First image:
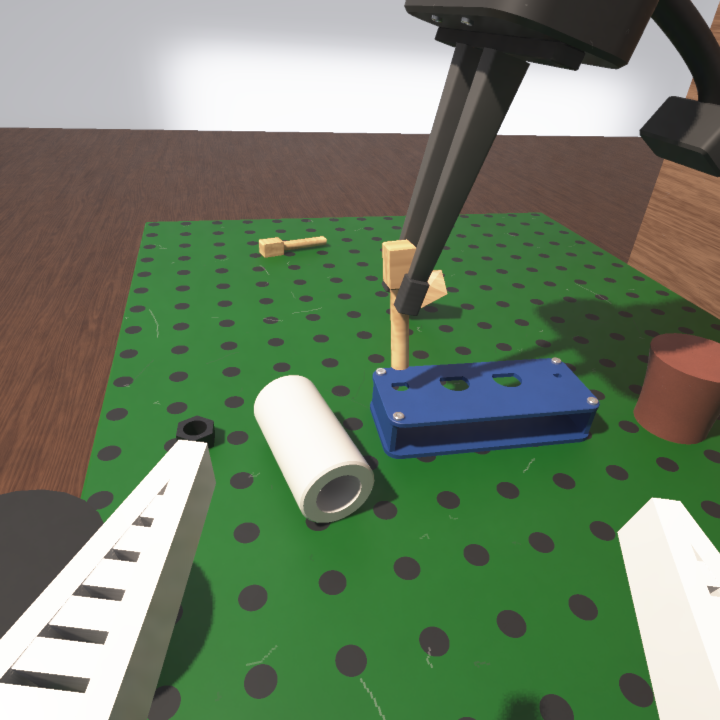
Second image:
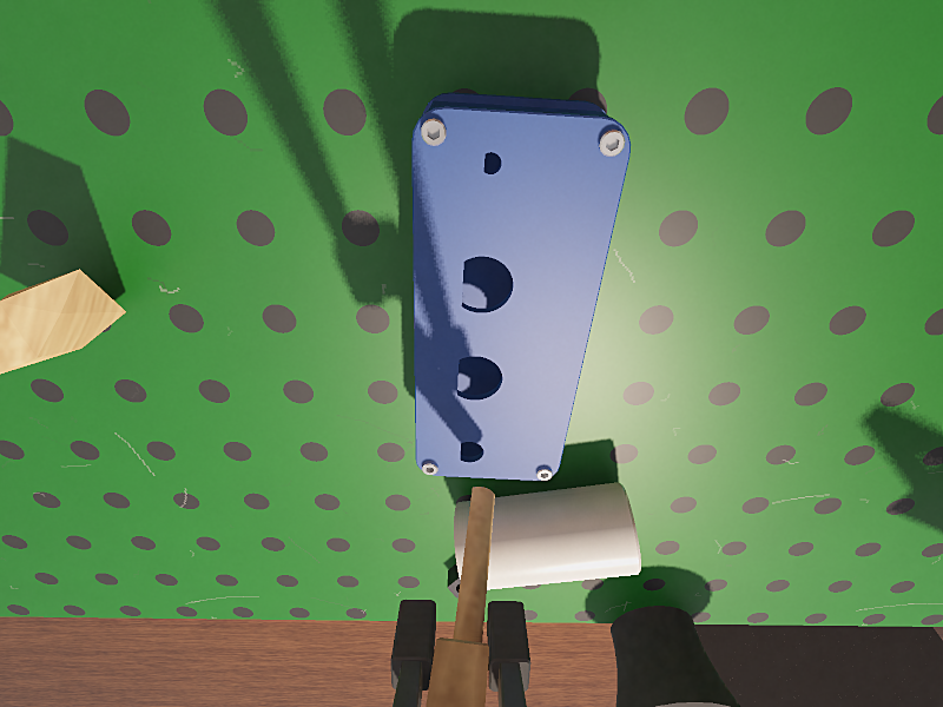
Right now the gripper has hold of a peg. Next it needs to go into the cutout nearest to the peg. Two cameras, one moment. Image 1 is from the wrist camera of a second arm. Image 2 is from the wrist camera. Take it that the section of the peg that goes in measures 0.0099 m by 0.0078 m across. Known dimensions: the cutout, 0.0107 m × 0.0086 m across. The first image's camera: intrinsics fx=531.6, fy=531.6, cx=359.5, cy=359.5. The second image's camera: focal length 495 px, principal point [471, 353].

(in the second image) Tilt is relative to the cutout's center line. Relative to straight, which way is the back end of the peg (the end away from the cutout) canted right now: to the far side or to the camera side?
Far side
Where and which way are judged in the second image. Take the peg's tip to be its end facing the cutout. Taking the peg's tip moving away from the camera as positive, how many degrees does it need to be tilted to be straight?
5°
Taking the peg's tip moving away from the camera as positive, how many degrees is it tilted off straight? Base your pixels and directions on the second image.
-5°
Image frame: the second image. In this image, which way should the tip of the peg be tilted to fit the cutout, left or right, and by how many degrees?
Left, 6 degrees
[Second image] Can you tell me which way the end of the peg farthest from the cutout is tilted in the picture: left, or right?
Left
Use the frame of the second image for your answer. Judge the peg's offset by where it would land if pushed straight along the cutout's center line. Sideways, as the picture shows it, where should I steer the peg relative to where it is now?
Further left
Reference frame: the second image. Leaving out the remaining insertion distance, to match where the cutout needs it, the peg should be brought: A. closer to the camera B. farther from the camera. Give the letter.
A
